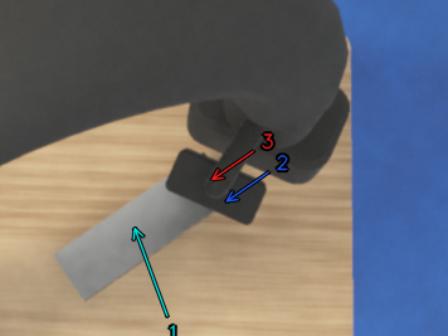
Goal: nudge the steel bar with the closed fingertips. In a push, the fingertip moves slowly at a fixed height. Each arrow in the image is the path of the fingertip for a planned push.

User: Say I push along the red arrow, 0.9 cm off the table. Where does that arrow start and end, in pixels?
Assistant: From (253, 151) to (212, 179)

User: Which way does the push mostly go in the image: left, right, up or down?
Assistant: left

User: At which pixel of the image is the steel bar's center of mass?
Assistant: (144, 226)

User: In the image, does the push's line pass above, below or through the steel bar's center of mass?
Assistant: Through it

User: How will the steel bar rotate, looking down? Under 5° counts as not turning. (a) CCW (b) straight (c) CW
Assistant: b
